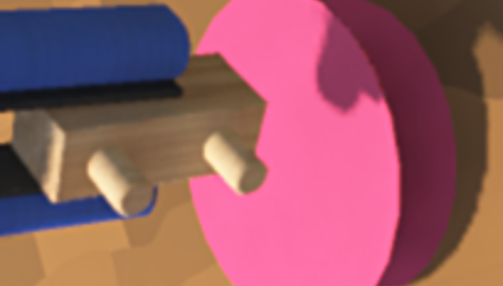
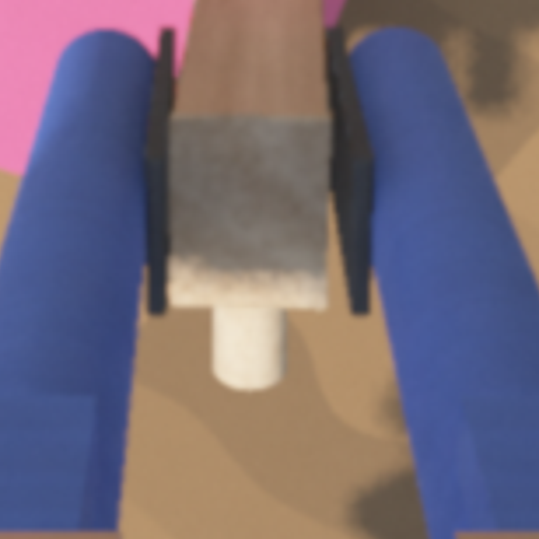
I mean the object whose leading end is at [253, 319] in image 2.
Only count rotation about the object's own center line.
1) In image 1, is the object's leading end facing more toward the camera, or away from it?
Toward
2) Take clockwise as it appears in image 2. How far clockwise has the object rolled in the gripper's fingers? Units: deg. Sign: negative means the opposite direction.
2.5
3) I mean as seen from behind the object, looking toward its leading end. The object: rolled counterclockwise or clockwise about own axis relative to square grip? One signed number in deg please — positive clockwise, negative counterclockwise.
2.5
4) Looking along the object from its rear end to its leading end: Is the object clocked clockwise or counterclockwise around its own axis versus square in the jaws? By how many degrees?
Clockwise, 2.5°
